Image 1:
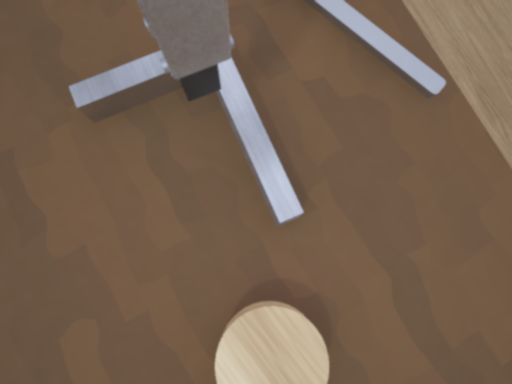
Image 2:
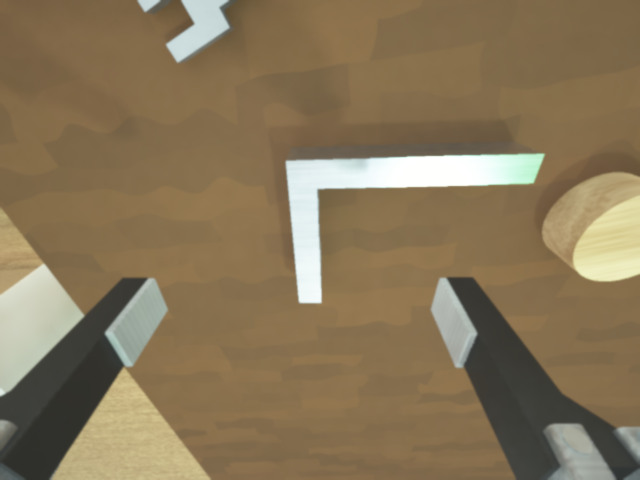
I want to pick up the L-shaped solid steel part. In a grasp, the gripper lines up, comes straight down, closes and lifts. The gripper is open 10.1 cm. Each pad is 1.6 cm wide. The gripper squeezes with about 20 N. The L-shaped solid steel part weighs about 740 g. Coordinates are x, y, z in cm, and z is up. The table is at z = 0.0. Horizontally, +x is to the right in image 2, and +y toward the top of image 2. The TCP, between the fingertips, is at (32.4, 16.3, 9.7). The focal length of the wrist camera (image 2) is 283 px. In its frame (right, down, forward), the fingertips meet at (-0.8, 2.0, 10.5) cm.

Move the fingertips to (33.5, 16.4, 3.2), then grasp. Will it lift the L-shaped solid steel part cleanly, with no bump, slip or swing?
No.

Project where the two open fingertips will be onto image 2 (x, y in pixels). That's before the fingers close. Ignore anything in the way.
(237, 212) and (416, 211)

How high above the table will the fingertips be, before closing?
3.2 cm

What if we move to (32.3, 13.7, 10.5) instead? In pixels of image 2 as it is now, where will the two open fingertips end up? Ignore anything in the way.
(170, 355) and (425, 356)

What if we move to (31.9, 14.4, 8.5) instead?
(175, 306) and (404, 306)
